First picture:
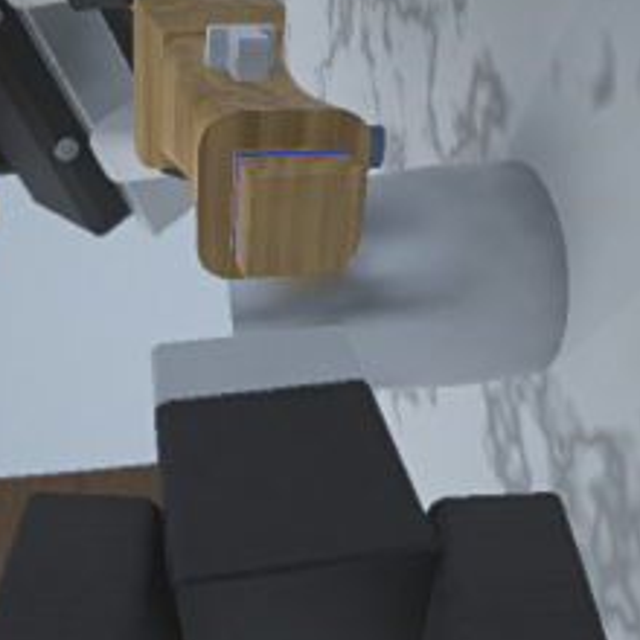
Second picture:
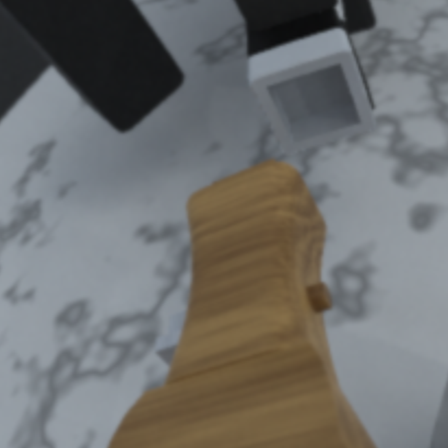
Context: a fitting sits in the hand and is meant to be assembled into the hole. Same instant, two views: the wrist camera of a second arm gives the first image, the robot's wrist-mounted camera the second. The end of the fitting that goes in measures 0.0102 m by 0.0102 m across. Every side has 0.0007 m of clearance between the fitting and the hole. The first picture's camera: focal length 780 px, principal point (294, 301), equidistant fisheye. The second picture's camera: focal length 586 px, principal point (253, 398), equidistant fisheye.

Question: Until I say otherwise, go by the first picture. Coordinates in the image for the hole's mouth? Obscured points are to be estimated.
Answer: (251, 409)
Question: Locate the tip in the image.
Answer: (302, 225)
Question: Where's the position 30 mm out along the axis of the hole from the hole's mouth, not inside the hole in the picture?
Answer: (215, 247)
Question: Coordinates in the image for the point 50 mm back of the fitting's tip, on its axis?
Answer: (207, 78)
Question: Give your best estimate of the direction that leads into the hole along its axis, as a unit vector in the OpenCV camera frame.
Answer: [0.19, 0.52, -0.83]
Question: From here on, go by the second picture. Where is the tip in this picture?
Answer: (257, 193)
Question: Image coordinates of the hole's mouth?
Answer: (315, 104)
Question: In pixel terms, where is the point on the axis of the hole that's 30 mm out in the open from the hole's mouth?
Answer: (341, 237)
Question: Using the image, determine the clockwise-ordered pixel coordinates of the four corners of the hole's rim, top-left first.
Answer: (266, 87), (340, 63), (361, 123), (292, 143)
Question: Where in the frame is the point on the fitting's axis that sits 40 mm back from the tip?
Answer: (256, 414)
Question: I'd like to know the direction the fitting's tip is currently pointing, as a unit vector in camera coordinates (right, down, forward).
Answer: [0.01, -0.83, 0.56]
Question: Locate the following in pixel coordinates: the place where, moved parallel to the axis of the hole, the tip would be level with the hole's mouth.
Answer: (255, 157)
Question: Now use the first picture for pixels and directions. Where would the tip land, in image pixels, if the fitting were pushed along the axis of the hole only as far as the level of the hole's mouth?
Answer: (326, 277)
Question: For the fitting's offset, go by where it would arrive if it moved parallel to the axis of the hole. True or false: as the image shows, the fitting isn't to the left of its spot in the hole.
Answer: True
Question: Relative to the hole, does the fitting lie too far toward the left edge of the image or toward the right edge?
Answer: It lies too far toward the right edge.
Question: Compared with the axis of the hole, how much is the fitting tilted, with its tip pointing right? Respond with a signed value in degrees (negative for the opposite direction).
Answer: 4
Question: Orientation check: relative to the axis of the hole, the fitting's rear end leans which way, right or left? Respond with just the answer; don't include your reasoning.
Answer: Left
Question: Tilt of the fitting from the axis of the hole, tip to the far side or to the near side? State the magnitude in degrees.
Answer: Far side, 1°
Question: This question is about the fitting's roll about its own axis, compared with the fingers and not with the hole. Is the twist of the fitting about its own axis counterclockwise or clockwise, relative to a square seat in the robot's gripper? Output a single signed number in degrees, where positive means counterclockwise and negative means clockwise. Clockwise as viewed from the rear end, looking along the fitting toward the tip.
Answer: 26
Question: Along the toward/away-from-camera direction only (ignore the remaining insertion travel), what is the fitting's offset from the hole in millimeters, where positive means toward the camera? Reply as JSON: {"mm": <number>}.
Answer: {"mm": 10.5}
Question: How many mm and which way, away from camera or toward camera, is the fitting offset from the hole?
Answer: 10.5 mm toward the camera.
